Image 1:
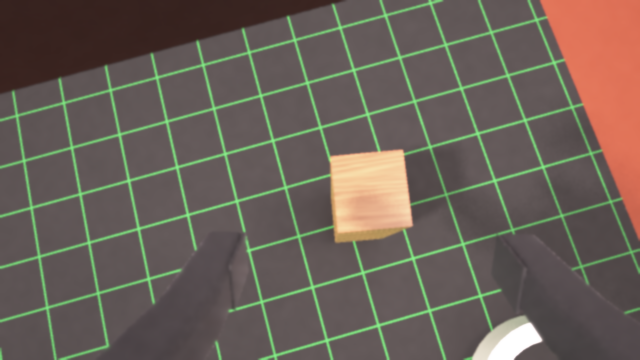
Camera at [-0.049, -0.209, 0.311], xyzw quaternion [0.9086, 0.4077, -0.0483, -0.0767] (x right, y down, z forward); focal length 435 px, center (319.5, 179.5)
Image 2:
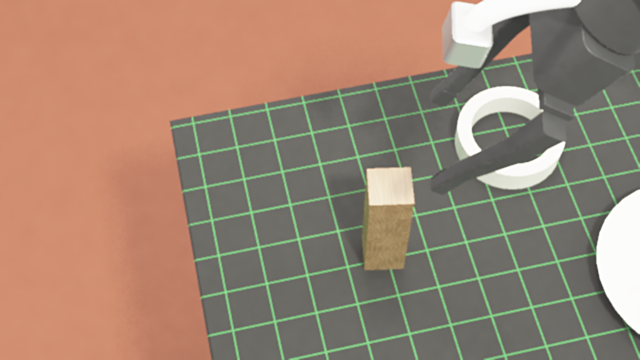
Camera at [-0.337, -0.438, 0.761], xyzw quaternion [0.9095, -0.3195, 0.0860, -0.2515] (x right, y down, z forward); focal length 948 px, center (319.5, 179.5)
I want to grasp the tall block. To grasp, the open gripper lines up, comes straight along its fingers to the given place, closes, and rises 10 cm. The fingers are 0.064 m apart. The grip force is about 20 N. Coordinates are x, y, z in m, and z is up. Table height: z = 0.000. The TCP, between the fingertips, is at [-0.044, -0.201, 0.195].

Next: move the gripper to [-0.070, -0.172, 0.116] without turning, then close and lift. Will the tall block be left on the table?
No

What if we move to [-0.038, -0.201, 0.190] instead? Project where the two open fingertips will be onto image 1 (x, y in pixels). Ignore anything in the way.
[264, 267] and [501, 270]
